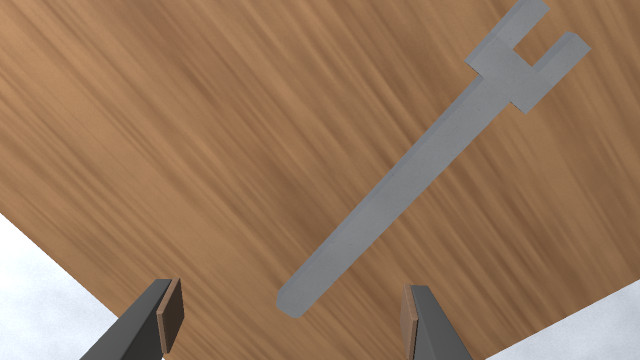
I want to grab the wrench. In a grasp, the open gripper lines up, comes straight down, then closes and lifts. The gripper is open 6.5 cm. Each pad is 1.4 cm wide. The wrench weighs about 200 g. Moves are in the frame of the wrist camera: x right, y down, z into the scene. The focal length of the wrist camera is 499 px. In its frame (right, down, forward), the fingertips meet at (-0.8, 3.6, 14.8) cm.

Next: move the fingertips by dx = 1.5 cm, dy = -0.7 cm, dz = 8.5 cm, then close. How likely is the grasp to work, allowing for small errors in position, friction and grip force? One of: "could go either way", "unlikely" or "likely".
could go either way

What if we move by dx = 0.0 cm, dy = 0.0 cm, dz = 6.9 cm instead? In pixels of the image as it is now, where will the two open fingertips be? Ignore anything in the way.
(226, 259) and (375, 263)

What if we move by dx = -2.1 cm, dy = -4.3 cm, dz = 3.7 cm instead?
(155, 157) and (329, 160)

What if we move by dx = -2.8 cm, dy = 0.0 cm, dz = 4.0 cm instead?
(138, 272) and (309, 276)

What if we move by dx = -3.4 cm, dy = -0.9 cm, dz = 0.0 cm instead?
(67, 266) and (285, 272)

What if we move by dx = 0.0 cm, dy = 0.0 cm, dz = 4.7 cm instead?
(215, 268) and (381, 273)

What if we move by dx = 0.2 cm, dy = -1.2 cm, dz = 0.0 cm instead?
(188, 255) and (407, 260)
